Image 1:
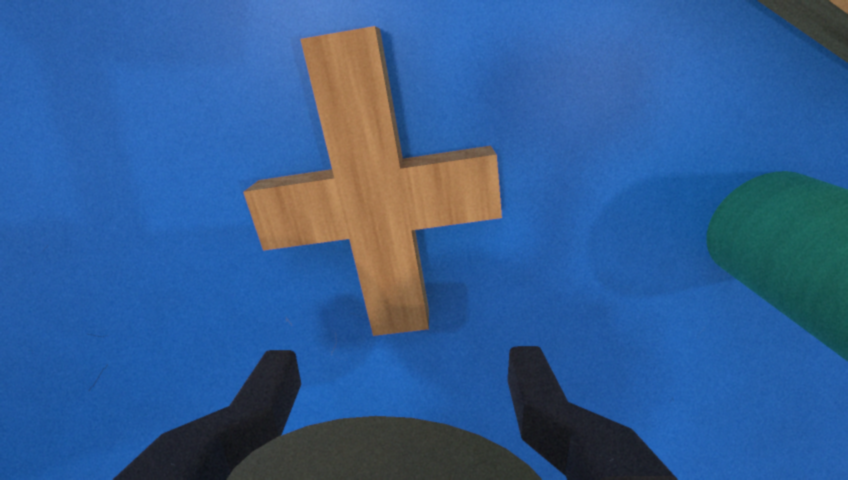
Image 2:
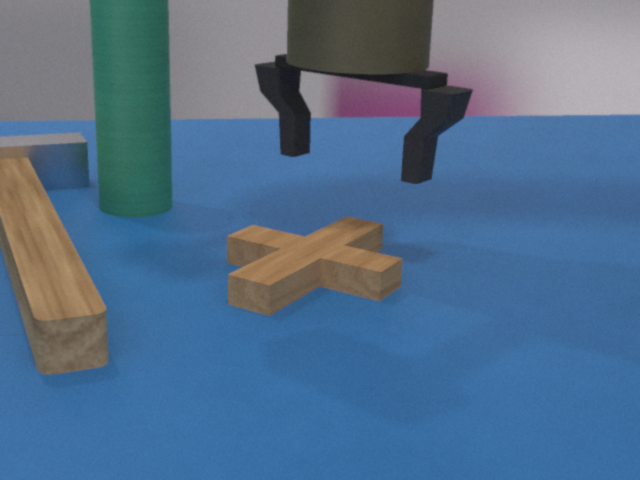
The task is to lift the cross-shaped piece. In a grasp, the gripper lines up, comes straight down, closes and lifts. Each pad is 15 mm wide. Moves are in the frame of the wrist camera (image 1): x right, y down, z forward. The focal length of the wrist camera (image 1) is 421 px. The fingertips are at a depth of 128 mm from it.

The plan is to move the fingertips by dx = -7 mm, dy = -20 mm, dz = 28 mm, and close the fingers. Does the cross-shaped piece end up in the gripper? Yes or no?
Yes

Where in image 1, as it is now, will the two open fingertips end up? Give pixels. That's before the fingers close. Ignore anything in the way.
(301, 292) and (473, 289)

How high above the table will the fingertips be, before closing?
9 mm
